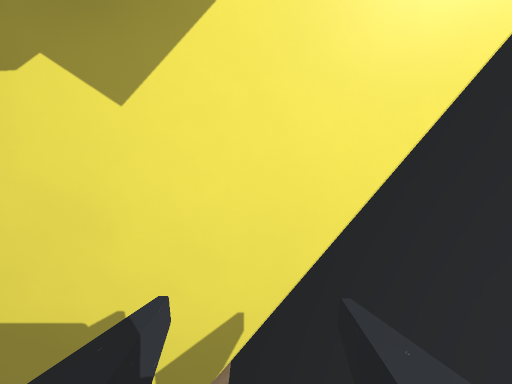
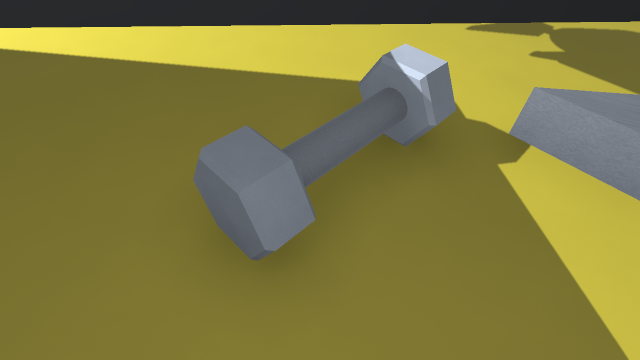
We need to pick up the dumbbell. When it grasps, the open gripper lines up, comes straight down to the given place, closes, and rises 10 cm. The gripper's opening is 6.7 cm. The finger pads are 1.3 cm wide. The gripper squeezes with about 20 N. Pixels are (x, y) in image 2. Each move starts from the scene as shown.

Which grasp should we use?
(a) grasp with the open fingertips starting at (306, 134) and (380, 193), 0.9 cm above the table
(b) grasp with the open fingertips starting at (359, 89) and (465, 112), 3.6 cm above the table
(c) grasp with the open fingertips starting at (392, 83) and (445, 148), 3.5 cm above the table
(a)
